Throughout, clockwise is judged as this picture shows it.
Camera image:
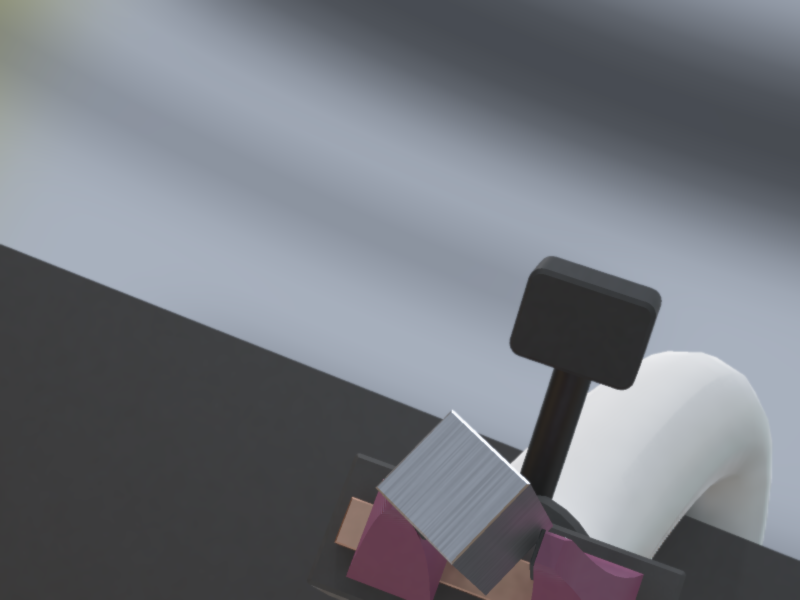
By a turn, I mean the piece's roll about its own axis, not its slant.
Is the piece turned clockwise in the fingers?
yes
